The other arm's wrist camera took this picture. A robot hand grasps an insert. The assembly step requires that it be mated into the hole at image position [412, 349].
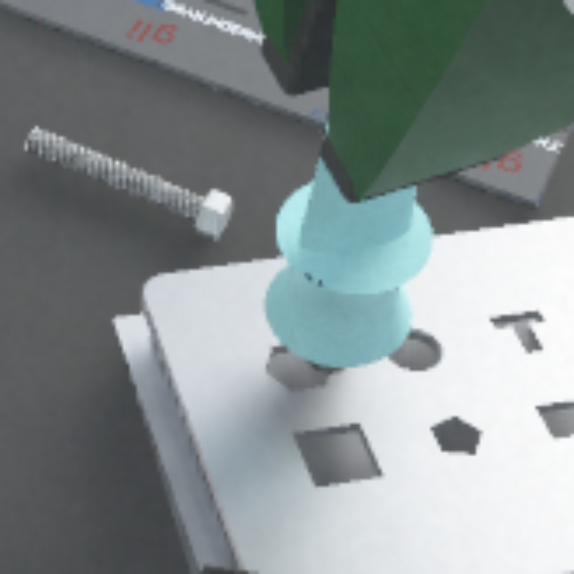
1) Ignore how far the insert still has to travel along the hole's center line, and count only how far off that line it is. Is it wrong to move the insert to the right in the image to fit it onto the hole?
No
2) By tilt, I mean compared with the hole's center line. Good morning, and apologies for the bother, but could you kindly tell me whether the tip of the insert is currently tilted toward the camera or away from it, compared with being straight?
Away
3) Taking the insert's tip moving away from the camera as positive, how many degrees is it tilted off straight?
7°
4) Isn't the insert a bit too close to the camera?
Yes
